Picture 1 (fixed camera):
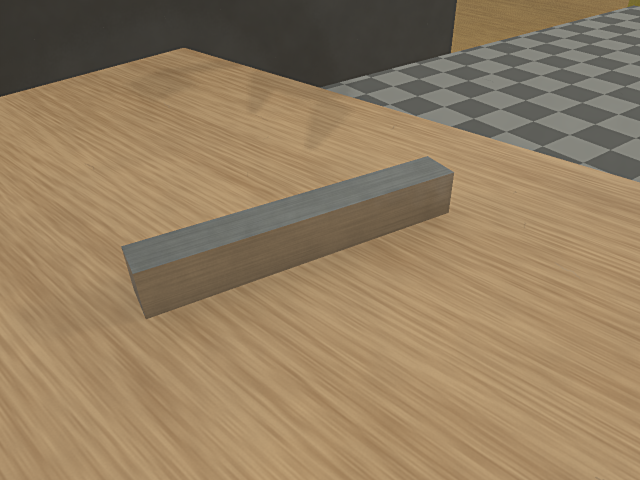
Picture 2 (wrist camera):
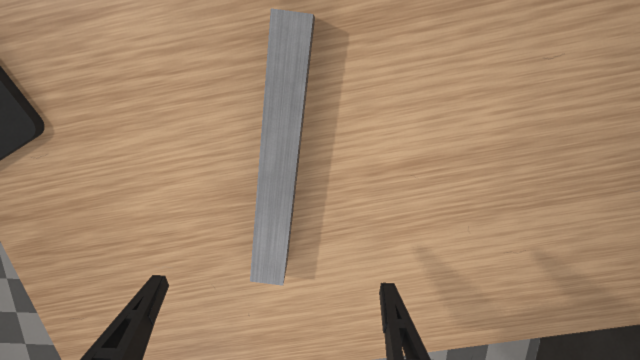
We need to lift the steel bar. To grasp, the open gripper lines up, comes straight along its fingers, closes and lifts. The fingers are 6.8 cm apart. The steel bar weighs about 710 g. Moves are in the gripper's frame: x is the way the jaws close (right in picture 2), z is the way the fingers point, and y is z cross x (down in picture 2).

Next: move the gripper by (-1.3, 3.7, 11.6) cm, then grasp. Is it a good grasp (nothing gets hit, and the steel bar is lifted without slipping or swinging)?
Yes

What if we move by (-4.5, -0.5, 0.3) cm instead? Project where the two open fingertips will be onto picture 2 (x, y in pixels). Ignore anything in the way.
(27, 259) and (238, 266)
